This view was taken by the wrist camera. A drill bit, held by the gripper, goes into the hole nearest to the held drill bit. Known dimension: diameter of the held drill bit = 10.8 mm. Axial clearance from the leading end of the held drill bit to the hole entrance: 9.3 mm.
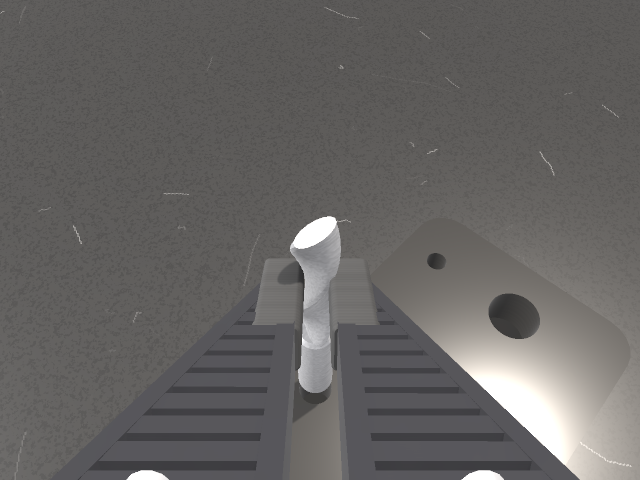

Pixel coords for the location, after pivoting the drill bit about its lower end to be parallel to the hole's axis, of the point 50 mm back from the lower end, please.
(315, 304)
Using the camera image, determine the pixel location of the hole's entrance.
(315, 388)
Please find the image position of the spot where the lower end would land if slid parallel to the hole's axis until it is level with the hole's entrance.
(315, 387)
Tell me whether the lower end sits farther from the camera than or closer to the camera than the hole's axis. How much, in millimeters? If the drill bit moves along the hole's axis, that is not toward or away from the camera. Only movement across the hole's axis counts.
0 mm
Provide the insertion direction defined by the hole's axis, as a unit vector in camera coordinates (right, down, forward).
[-0.01, 0.57, 0.82]
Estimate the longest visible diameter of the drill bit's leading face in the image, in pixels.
27 px
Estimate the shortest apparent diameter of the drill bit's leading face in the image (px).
26 px
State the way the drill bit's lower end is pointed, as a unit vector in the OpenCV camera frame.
[-0.01, 0.57, 0.82]
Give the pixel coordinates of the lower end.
(315, 377)
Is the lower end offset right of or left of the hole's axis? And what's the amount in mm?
0 mm
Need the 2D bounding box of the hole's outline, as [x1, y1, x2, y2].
[299, 372, 331, 404]
